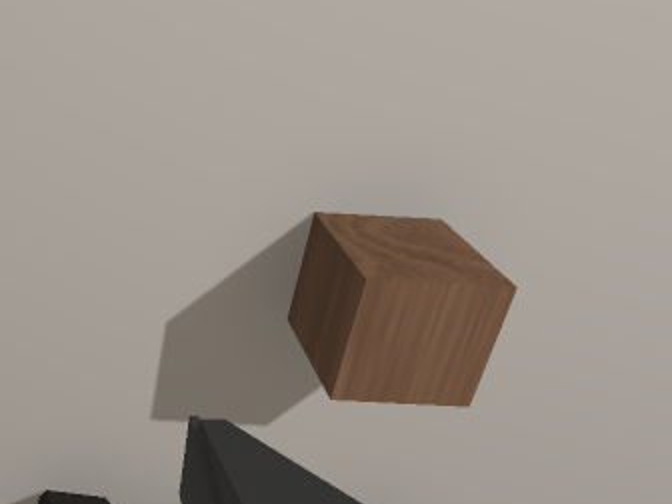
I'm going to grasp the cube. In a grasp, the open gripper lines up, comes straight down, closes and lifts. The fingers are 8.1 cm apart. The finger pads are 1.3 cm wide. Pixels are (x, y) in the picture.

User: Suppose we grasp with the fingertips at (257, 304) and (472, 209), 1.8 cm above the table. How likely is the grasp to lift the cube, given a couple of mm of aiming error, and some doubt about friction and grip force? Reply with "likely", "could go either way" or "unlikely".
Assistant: could go either way
